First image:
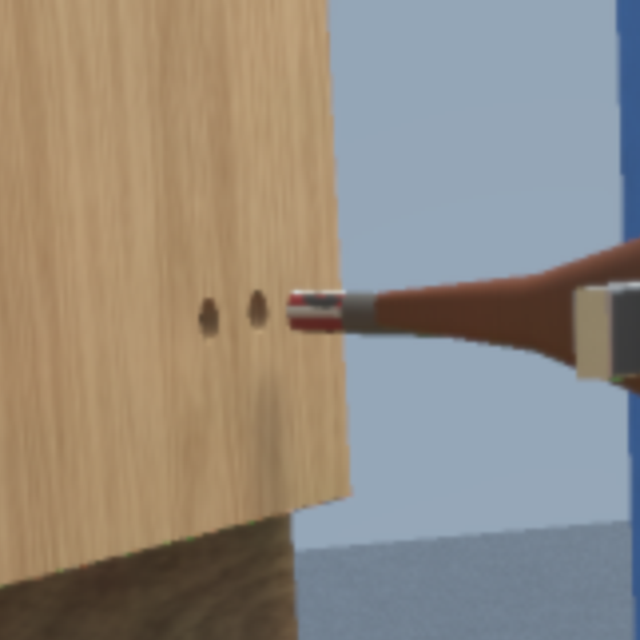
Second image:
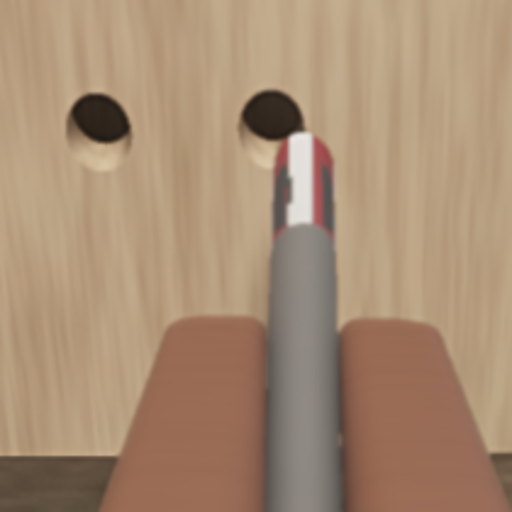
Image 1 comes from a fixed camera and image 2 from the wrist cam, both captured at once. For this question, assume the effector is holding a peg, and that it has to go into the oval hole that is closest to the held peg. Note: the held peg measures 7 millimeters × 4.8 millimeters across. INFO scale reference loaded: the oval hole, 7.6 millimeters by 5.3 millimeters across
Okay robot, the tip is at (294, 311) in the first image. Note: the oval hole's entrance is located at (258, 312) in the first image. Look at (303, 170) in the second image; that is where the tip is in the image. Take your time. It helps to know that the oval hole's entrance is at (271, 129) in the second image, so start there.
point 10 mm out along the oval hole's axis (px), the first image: (306, 313)
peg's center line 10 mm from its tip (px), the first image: (342, 313)
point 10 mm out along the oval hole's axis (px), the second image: (270, 203)
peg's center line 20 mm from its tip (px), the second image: (303, 340)
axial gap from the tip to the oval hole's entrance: 5.8 mm
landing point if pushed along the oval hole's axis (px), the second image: (303, 129)
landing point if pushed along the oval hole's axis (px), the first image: (266, 311)
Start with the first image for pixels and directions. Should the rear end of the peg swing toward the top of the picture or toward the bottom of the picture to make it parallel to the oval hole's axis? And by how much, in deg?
0°
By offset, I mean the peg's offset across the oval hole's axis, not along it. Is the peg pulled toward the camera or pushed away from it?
pushed
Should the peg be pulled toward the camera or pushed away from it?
pulled
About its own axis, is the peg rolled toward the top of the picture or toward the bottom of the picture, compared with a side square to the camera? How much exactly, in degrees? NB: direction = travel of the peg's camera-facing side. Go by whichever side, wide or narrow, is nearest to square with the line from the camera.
Can't tell exactly from this view: probably between 16° up and 22° down. A closer look or another angle would help.
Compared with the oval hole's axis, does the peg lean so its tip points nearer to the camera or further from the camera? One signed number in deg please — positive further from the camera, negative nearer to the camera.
0
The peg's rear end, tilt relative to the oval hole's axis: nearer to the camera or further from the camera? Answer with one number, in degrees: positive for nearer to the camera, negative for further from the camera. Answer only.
0
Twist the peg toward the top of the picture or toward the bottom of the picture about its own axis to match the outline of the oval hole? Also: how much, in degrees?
2° down
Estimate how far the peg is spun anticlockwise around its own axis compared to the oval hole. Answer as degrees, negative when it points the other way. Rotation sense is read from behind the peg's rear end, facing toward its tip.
-2
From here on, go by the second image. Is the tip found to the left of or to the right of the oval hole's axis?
right
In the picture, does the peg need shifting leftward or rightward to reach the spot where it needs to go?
It needs shifting leftward.
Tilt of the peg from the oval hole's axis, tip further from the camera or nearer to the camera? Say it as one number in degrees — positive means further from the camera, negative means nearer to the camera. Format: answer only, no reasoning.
0
